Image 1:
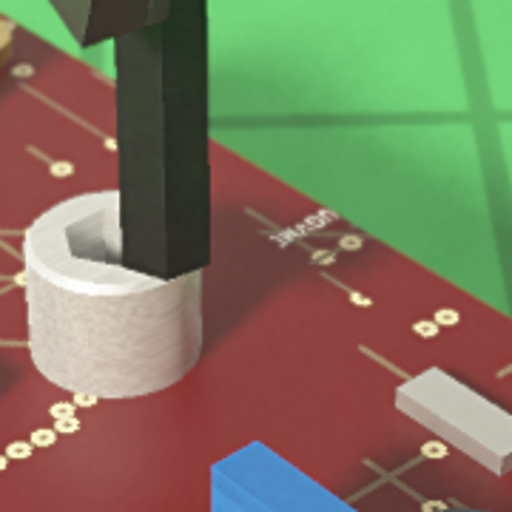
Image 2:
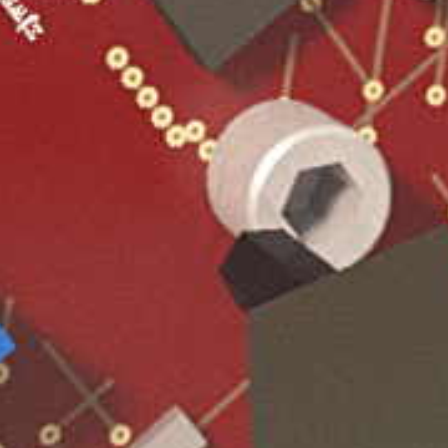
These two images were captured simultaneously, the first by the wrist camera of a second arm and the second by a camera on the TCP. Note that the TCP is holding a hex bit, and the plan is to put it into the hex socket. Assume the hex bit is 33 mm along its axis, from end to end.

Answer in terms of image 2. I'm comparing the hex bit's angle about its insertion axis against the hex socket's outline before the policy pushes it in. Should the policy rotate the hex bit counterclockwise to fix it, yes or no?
Yes.
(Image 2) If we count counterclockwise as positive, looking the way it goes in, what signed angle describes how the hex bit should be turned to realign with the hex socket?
9°
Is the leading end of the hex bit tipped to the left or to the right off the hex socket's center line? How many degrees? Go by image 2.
0°
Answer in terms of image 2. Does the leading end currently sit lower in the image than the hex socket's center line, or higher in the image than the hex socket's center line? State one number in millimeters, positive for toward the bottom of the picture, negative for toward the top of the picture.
2.5
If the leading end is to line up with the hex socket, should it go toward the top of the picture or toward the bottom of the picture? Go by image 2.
Up
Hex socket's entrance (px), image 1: [111, 237]
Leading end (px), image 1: [165, 256]
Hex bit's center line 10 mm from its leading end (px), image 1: [161, 92]
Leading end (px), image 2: [258, 265]
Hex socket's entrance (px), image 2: [322, 204]
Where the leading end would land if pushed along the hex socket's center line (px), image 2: [244, 254]
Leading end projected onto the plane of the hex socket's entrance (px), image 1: [166, 289]
